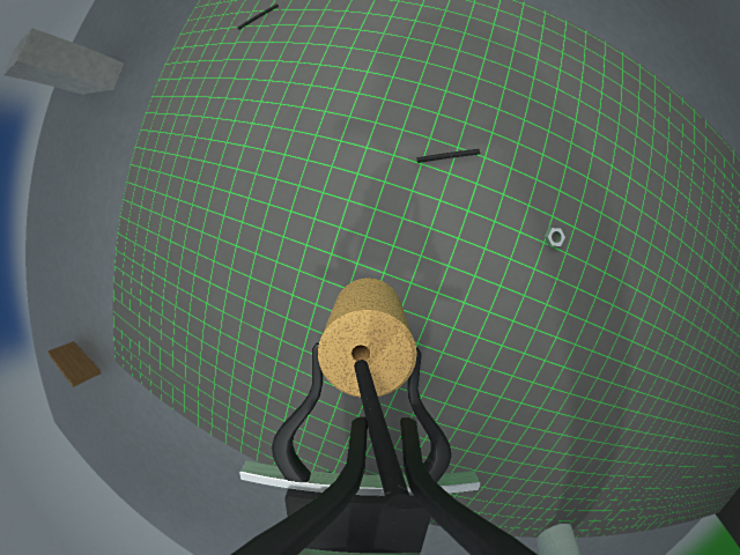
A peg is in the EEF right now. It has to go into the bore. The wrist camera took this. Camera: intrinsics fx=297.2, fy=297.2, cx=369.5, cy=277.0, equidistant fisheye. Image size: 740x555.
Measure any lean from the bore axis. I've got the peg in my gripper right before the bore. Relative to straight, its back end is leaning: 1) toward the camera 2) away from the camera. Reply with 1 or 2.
2
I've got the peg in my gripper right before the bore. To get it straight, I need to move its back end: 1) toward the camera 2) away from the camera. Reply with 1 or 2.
1
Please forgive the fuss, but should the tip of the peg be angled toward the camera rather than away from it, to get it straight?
No
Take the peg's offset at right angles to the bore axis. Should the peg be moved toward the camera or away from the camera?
toward the camera
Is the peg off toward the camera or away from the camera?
away from the camera
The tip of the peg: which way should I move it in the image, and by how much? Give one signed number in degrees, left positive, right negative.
-10°
